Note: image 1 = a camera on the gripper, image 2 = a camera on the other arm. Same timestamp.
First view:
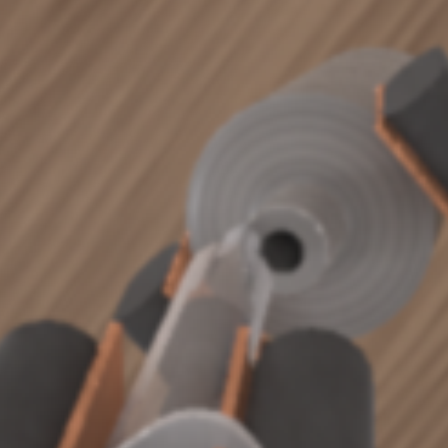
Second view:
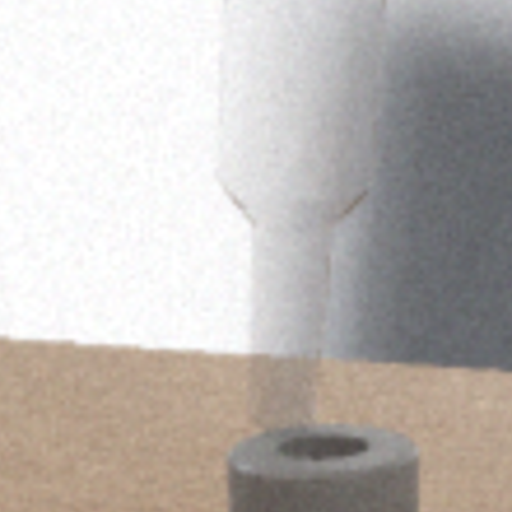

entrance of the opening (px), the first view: (282, 251)
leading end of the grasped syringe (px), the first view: (242, 242)
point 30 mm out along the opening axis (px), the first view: (226, 320)
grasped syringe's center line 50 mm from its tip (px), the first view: (189, 394)
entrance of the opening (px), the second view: (323, 446)
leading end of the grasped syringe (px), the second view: (282, 420)
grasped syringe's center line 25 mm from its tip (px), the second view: (301, 63)
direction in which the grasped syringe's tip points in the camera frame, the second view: [-0.09, 0.96, 0.25]
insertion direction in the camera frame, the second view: [-0.01, 0.99, 0.13]
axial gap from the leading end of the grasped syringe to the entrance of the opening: 0.7 mm
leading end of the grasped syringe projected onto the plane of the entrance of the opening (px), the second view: (282, 430)
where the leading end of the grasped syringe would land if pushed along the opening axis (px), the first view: (243, 241)

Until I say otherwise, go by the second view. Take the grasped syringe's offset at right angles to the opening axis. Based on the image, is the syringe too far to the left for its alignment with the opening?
Yes

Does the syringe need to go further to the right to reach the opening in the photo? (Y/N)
Y

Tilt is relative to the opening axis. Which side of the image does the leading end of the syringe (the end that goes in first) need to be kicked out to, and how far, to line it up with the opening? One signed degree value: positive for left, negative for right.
-4°

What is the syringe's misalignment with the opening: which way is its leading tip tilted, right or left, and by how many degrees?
Left, 4 degrees

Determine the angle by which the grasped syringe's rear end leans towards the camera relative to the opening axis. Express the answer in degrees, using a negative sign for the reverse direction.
+8

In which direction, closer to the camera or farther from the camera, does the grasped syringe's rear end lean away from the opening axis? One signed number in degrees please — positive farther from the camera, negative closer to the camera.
-8

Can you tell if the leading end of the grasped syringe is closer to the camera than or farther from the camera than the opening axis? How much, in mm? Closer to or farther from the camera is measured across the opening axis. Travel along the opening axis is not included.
farther, 4.8 mm

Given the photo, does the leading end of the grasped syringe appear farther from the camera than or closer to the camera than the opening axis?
farther

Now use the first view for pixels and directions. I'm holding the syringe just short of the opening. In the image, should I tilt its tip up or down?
Down
